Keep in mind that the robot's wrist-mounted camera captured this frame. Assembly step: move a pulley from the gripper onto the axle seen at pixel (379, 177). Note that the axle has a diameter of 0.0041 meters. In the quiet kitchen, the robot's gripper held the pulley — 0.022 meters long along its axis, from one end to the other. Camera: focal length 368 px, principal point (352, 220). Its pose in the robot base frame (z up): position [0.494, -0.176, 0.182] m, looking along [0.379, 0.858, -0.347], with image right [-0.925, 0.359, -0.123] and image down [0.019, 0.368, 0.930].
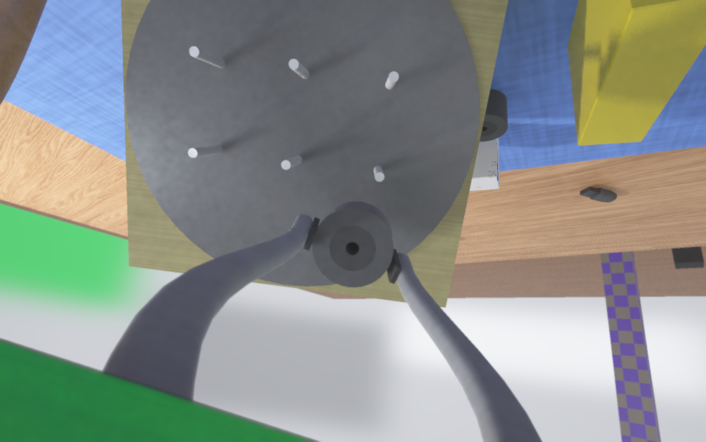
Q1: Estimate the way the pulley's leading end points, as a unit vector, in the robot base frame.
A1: [0.29, 0.81, -0.52]
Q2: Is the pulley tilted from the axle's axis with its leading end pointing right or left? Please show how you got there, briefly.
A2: Leading end at (356, 236)
20 mm back along its center line: (352, 247)
If it were straight, that would be at (354, 250)
The difference has a component of 2.2 px left
At about 2.52 px/mm, that's 2.2 / 2.52 = 0.9 mm
Its rear end leans asin(0.9 / 20) = 3° that way, so its leading end points right
=> right
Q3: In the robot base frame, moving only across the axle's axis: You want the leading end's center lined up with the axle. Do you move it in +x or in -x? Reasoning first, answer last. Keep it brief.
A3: Move right ≈ 9.9 mm, along [-0.94, 0.33, -0.10]
Move down in the image ≈ -26.5 mm, along [0.11, 0.57, 0.82]
x: 9.9 × -0.94 + -26.5 × 0.11 = -12.2 mm
=> -x
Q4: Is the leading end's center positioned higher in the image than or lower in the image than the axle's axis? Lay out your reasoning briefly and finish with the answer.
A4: Leading end at (356, 236), axle at (379, 177)
Gap along the axis ≈ 1.3 mm
Pushed straight on, it lands at (356, 235)
Its miss has a component of 58.7 px down in the image
Scale that way ≈ 2.21 px/mm
Offset = 58.7 / 2.21 = 26.6 mm
=> lower
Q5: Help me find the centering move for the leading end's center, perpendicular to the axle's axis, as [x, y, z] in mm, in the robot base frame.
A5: [-12.2, -11.7, -22.7]
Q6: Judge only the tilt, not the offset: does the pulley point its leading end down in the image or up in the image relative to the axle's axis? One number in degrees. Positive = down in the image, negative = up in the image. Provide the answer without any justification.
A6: 4
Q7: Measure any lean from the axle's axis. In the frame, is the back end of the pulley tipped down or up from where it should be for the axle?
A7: up
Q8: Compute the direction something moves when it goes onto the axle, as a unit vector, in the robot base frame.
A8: [0.33, 0.76, -0.57]
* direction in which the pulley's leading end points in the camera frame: [0.08, -0.18, 0.98]
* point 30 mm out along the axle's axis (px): (382, 187)
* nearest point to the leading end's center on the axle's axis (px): (379, 177)
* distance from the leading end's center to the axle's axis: 28.3 mm
